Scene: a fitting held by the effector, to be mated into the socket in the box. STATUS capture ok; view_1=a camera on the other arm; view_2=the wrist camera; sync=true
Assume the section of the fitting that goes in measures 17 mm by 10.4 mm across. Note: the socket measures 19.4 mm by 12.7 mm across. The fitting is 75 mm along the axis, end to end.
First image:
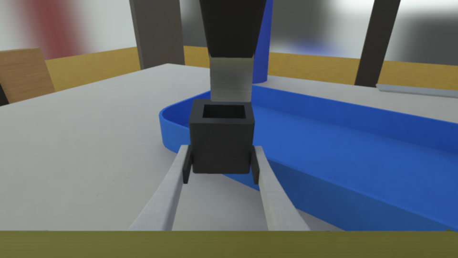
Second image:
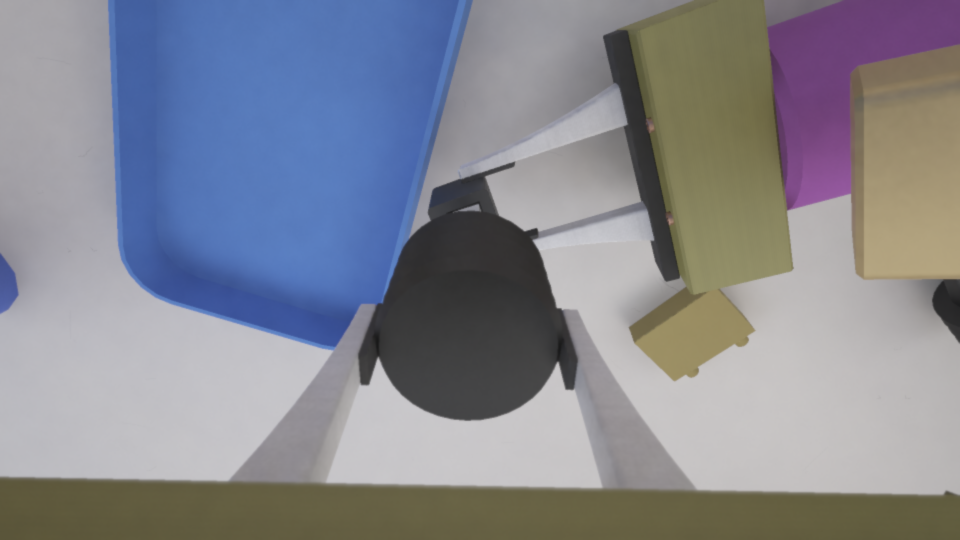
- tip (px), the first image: (230, 97)
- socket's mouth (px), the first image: (224, 111)
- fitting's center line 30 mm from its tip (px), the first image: (232, 23)
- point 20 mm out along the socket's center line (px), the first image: (225, 69)
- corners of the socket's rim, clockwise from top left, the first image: (204, 104), (244, 105), (246, 118), (202, 118)
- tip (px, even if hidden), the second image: (471, 230)
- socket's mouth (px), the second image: (471, 230)
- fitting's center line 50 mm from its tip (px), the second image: (470, 296)
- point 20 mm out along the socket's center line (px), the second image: (473, 250)
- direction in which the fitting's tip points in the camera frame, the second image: [-0.01, -0.42, 0.91]
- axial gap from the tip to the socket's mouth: 7.7 mm
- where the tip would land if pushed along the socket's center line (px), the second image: (471, 223)
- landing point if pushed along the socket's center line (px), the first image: (230, 112)
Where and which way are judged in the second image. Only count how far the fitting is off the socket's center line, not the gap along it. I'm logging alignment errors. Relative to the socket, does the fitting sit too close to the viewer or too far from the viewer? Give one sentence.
It sits too close to the viewer.
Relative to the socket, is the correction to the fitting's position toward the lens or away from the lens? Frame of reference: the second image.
Away from the lens
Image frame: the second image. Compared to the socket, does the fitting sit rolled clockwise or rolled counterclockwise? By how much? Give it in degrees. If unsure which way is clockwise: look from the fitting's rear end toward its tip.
clockwise, 1°
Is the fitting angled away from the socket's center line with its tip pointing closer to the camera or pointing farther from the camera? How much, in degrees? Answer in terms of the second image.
closer, 1°
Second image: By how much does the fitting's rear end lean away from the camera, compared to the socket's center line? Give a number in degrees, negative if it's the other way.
+1
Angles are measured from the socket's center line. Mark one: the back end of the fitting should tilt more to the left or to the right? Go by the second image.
right
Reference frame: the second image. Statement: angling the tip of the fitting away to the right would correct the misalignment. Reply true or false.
false
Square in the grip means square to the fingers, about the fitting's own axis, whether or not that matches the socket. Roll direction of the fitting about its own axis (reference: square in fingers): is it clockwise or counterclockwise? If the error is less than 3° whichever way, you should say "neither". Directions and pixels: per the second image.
counterclockwise
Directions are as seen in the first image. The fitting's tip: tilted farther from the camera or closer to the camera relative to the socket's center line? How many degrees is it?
closer, 2°
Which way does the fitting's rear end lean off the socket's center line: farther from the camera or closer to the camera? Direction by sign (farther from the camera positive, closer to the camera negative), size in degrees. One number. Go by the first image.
+2
